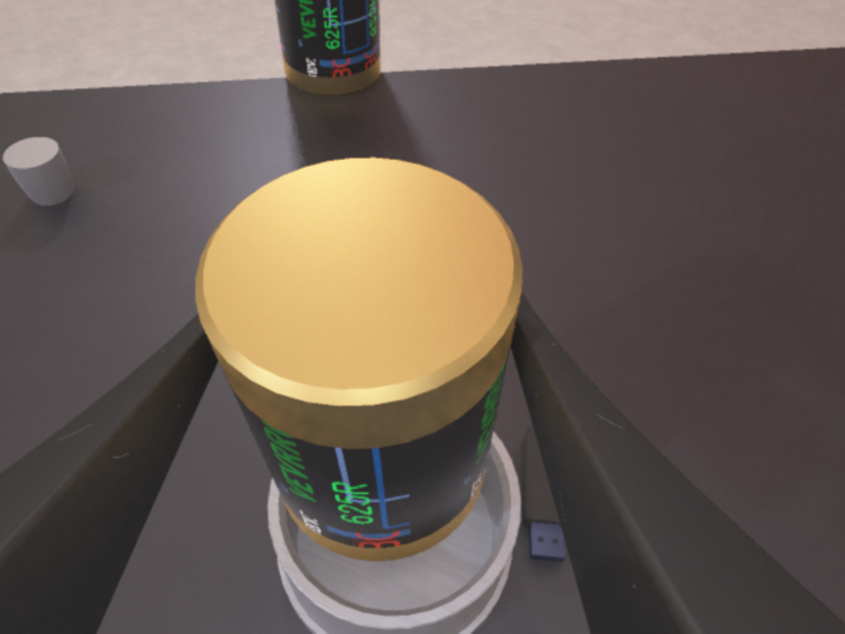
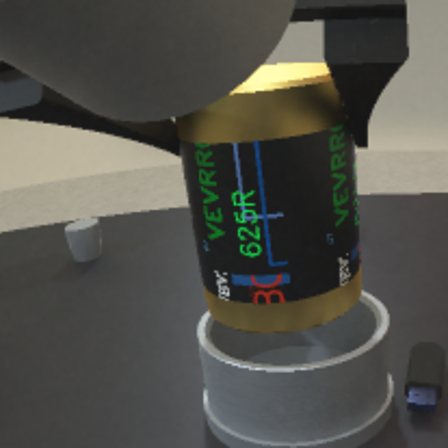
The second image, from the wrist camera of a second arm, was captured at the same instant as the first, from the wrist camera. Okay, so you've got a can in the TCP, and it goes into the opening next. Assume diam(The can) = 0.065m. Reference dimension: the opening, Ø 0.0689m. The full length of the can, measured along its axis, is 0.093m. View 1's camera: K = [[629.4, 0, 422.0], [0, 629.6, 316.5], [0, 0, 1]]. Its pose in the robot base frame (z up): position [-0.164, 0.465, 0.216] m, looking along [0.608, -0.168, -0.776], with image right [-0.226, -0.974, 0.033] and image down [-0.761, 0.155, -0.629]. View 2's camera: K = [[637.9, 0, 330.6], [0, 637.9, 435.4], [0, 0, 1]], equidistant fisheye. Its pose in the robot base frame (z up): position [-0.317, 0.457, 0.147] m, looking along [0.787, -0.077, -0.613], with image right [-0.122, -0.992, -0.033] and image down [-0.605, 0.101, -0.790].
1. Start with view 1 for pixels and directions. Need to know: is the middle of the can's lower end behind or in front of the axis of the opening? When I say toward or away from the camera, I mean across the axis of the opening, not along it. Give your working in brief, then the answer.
View 1: leading end at (382, 457), opening at (395, 491)
View 2: leading end at (284, 297), opening at (292, 319)
Let g be the gap along the axis, d the offset away from view 1's camera, and s the offset to the right in view 1
s ≈ -4.1 mm
In view 1 it looks 10.5 mm out along the axis: 0.4 g + 0.92 d + 0.02 s = 10.5
In view 2 it looks 9.5 mm out along the axis: 0.89 g + 0.45 d - 0.06 s = 9.5
Solving: g = 5.9 mm, d = 8.9 mm
Final answer: Behind

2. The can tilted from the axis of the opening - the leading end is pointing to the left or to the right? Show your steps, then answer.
Leading end at (382, 457)
50 mm back along its center line: (372, 373)
If it were straight, that would be at (378, 367)
The difference has a component of 6.2 px to the left
At about 3.95 px/mm, that's 6.2 / 3.95 = 1.6 mm
Its top leans asin(1.6 / 50) = 2° that way, so its leading end points to the right
Final answer: Right

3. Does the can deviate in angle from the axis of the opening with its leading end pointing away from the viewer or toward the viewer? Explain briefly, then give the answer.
If it were straight, the can would be seen about 26° from end-on
It's seen about 25° from end-on
Its top leans 26 - 25 = 1° toward the viewer, so its leading end points away from the viewer
Final answer: Away

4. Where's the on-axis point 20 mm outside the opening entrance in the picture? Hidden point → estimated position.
(395, 463)

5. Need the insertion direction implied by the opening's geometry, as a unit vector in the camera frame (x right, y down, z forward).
[-0.03, 0.63, 0.78]

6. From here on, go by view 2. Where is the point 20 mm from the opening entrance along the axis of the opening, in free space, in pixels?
(289, 274)

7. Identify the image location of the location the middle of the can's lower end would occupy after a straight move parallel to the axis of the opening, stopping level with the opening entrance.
(285, 309)

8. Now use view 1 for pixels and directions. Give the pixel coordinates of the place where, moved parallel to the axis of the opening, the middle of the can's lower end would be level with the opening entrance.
(382, 465)

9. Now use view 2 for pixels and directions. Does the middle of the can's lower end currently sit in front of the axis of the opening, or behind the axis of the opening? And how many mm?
9.5 mm behind

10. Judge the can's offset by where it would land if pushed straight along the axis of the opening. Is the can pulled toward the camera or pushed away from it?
pushed

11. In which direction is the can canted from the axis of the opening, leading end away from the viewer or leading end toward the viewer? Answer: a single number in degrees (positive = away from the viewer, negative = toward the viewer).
1

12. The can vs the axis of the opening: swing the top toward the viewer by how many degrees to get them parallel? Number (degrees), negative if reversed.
-1
